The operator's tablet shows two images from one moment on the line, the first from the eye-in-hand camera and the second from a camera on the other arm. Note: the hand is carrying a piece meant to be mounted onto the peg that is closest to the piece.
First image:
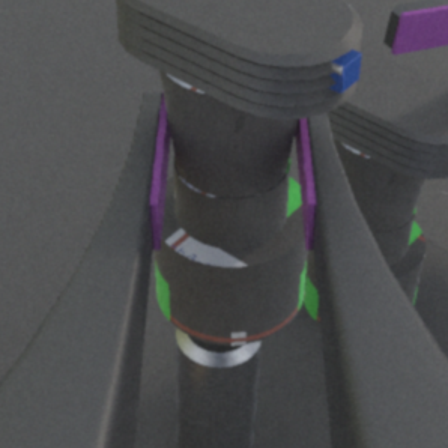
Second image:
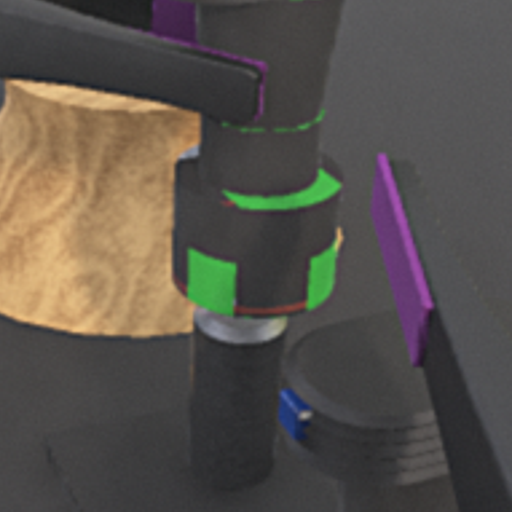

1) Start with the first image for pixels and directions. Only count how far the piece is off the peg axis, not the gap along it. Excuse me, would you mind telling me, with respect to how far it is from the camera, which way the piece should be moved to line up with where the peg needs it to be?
Nearer the camera
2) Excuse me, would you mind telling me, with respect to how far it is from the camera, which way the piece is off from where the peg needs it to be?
Too far from the camera
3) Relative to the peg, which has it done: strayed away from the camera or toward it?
away
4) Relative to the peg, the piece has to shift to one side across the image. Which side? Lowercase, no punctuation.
left
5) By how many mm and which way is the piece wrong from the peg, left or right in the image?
1.6 mm right
